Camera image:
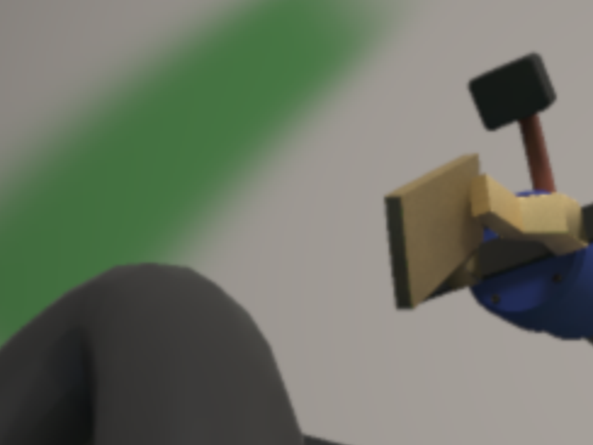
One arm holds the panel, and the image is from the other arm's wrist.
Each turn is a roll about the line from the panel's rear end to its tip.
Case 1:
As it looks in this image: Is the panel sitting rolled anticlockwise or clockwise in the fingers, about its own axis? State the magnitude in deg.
19 degrees clockwise

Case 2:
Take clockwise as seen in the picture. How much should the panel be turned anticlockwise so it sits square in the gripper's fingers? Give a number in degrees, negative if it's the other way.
19
